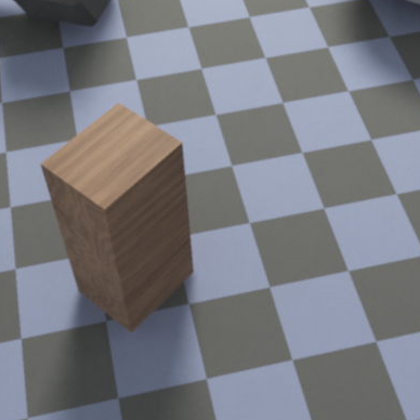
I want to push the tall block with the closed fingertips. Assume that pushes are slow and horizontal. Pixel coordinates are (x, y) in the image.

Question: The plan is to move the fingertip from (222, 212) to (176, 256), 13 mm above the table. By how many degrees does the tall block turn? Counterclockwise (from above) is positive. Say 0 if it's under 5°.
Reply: -16
